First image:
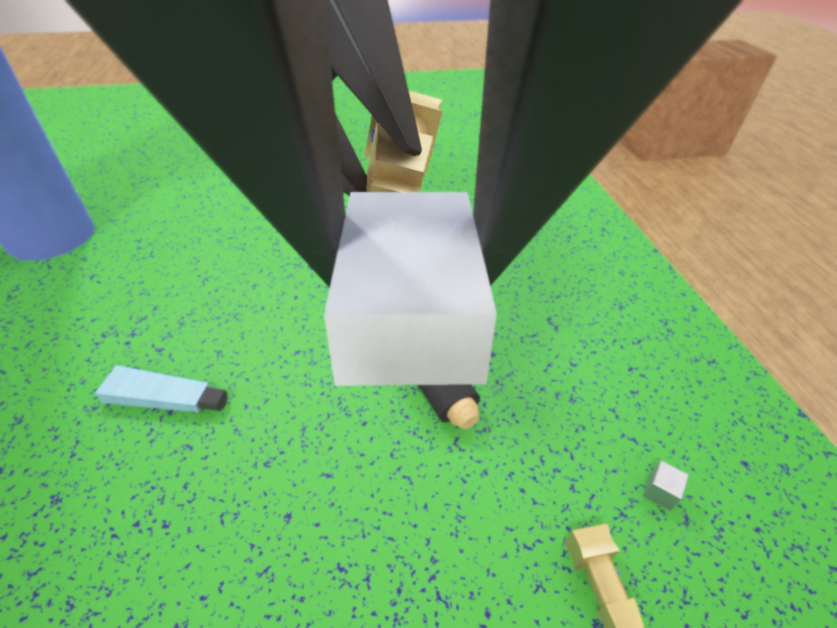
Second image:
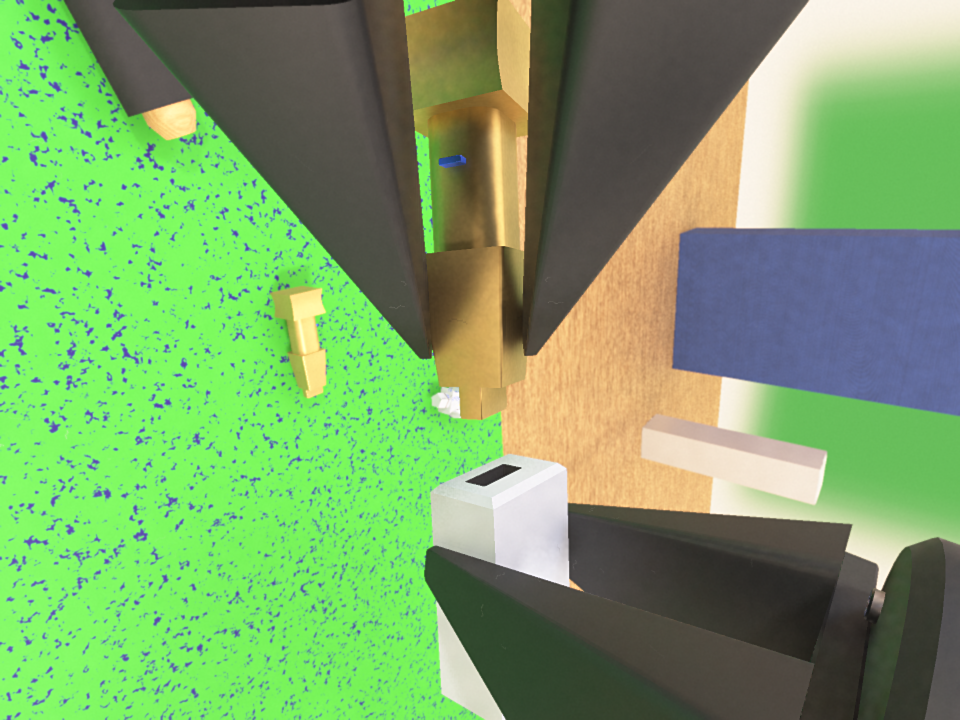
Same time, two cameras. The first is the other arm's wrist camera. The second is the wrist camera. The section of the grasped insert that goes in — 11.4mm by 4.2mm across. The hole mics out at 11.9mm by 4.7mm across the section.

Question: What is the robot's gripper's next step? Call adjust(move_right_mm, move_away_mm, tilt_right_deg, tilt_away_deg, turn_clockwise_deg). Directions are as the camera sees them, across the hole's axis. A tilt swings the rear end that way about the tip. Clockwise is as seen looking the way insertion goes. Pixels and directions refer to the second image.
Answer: adjust(1.3, 1.9, 0, -3, 14)

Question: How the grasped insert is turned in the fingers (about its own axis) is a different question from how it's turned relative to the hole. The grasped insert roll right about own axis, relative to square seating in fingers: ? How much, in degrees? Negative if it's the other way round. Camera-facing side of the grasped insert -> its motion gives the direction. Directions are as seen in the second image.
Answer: -25.4

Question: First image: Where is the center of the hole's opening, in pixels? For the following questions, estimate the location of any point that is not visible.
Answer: x=403, y=223

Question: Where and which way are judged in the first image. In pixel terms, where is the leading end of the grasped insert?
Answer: x=393, y=198

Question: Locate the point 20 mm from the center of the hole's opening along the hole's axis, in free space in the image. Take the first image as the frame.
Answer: x=403, y=185

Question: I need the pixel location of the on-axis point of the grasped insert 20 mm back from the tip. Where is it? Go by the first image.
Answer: x=397, y=168

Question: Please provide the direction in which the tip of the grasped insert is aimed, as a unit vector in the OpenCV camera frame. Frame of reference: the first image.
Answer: [-0.01, 0.60, -0.80]

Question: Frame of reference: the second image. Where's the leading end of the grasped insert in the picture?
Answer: x=484, y=413

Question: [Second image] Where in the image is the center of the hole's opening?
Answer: x=494, y=474

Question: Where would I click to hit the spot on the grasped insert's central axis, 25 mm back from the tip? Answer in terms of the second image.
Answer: x=478, y=271

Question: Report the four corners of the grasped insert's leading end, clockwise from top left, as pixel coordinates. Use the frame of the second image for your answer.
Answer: x=460, y=418, x=487, y=407, x=506, y=408, x=482, y=419

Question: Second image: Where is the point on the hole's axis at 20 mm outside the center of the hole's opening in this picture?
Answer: x=490, y=367

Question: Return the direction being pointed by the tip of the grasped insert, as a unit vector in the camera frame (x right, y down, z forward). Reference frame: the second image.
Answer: [0.04, 1.00, 0.08]

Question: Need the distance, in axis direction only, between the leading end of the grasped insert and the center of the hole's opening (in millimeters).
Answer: 12.0

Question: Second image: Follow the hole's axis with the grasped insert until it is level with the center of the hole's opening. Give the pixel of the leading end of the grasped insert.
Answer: x=487, y=478

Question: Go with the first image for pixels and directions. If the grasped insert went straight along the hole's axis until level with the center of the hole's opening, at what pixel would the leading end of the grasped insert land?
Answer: x=392, y=223
